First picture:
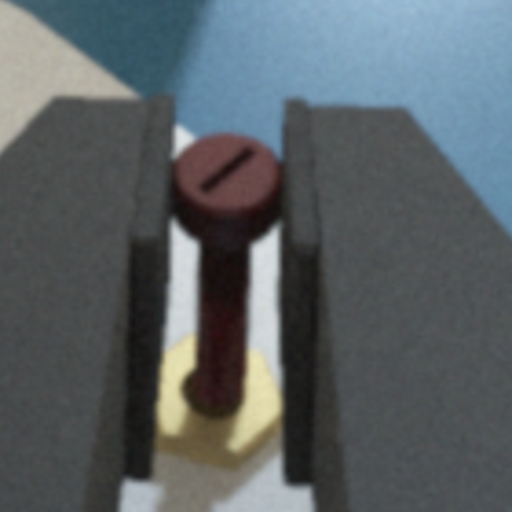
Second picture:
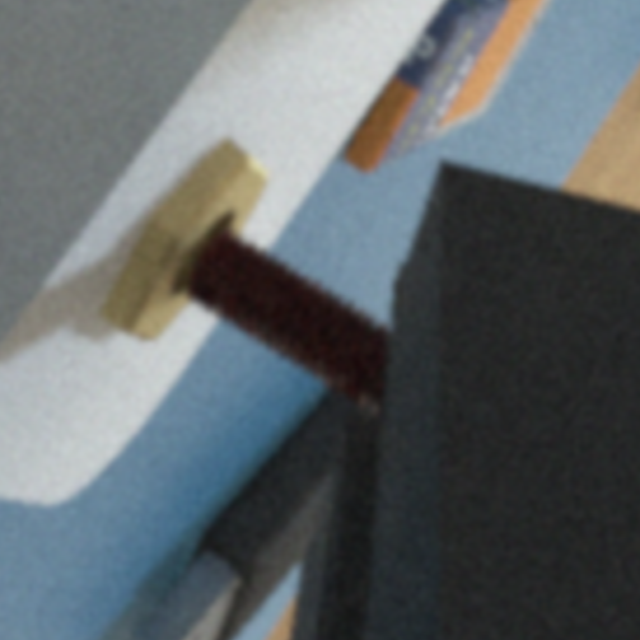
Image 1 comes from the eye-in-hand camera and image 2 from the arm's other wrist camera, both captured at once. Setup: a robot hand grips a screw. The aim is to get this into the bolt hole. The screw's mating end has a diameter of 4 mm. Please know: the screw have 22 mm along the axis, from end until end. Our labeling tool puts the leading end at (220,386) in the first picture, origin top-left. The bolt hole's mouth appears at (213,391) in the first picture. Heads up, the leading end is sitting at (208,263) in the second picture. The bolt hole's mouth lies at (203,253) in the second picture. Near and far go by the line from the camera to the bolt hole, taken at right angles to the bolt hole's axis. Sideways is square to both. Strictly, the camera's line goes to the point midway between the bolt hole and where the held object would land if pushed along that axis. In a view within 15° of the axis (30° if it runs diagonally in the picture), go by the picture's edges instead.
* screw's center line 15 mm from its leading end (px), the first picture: (225,246)
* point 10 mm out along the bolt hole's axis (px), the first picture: (232,299)
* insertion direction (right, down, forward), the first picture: [-0.14, 0.82, 0.56]
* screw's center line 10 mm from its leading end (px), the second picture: (379,368)
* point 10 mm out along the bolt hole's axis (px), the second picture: (369,375)
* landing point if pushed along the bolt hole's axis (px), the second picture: (202,258)
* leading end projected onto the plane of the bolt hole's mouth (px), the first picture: (219,389)
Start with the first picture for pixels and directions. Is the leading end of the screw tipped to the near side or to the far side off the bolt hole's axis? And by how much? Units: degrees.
1.9° to the far side
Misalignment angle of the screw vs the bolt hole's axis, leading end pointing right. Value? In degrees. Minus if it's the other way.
6.5
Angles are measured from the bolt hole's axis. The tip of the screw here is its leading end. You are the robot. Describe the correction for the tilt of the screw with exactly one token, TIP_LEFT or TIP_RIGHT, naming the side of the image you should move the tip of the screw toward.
TIP_LEFT
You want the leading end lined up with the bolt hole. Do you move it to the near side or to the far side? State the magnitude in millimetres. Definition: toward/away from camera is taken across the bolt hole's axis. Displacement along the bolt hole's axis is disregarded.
0.3 mm to the near side
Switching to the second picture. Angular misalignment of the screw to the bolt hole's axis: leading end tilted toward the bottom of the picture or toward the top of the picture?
down
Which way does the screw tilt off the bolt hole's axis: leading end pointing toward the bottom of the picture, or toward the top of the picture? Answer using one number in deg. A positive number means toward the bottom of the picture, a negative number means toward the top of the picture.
4.4
